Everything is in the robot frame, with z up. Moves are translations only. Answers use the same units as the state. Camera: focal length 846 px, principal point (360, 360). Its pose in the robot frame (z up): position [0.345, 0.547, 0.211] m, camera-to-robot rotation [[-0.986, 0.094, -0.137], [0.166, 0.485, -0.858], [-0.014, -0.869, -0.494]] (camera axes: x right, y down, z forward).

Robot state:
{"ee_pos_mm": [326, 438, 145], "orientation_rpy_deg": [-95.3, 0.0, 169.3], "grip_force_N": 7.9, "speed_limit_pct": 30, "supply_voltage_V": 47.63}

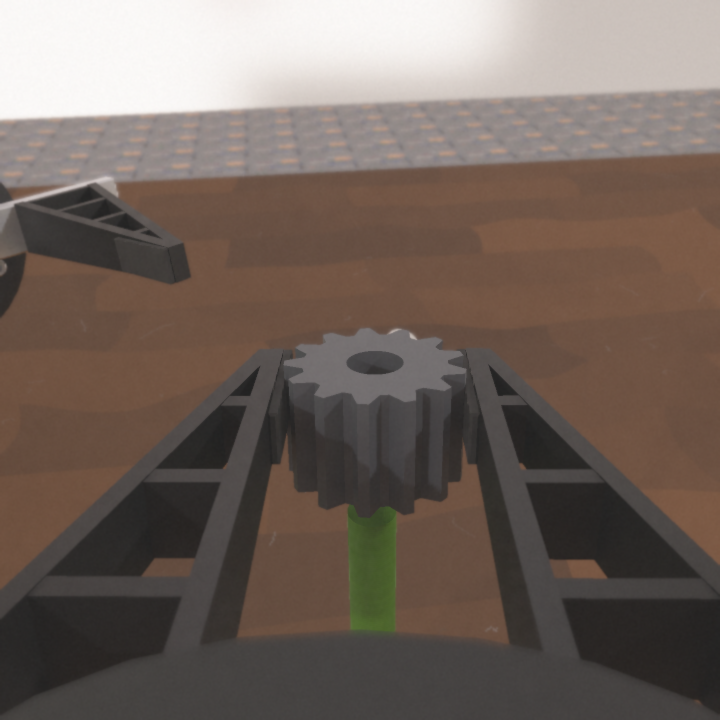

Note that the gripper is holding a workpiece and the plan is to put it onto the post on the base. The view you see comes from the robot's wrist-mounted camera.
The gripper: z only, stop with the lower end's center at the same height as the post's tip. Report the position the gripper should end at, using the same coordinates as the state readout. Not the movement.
[326, 438, 137]
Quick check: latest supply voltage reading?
47.63 V
